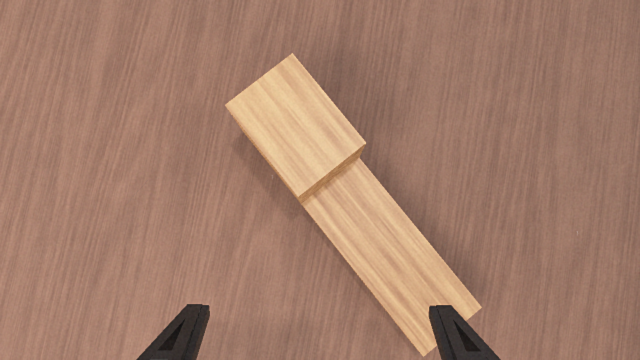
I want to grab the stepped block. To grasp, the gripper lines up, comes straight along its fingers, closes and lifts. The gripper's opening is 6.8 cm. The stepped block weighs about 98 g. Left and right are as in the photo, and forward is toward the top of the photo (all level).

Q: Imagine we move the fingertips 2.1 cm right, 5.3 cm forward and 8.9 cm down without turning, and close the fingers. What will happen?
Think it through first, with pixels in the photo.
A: Open fingertips: (293, 176) and (430, 177)
Their height above the table: 2.1 cm
Way in: a finger hits the stepped block at (290, 188).
Answer: A finger hits the stepped block on the way in.

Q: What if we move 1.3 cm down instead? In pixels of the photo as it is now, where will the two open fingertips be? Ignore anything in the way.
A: (217, 304) and (420, 305)

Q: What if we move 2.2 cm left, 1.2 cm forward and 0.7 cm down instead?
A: (148, 267) and (356, 268)
